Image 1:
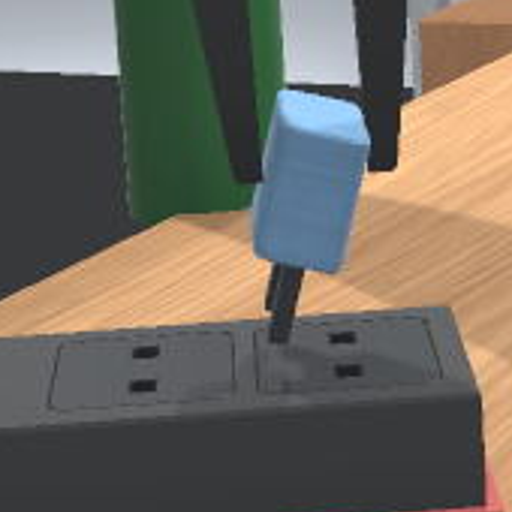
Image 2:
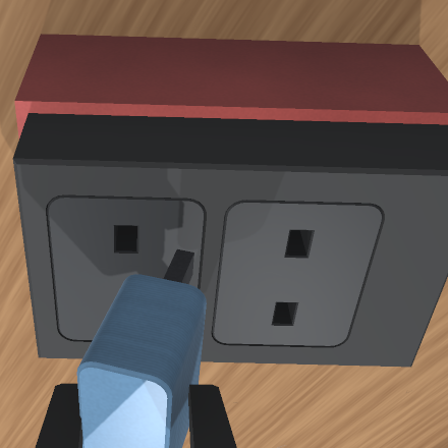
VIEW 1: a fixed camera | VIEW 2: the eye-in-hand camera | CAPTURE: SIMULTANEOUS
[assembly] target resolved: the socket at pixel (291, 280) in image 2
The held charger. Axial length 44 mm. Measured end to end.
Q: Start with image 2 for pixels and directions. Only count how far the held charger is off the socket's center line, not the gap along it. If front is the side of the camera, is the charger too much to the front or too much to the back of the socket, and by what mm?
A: Too much to the front, 5.2 mm.
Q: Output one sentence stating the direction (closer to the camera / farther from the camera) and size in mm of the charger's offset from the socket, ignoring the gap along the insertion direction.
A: The charger is 5.2 mm closer to the camera.
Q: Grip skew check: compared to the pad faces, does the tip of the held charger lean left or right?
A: right
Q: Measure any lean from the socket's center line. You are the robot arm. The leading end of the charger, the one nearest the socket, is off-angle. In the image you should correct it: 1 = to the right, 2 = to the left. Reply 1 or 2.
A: 2
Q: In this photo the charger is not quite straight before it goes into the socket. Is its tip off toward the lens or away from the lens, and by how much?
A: Away from the lens, 3°
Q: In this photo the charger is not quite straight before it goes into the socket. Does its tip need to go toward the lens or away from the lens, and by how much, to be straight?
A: Toward the lens, 3°
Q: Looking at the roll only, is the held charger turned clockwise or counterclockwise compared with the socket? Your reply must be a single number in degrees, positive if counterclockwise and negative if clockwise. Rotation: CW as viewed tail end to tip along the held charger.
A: 0
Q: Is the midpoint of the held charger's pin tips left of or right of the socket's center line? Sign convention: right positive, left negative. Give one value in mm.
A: -26.2
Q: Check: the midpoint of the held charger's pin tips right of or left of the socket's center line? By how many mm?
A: 26.2 mm left
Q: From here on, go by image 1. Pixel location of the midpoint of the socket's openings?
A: (143, 368)
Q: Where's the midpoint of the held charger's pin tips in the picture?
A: (275, 324)
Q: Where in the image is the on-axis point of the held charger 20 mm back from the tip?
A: (297, 229)
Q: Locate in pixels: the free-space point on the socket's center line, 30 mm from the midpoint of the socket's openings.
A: (132, 223)
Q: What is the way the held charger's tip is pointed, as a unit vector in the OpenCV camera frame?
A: [-0.23, 0.96, 0.17]
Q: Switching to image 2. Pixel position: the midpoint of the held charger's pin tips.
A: (182, 297)
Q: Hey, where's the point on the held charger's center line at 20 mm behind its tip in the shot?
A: (158, 355)
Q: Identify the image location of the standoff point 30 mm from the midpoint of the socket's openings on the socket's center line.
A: (312, 370)
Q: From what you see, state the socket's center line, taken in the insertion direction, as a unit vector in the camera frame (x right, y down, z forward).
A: [0.01, -0.66, 0.75]
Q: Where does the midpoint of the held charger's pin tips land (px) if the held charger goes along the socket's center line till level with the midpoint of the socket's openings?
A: (182, 278)
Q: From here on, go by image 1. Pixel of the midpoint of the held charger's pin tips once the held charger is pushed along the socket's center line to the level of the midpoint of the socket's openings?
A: (277, 358)
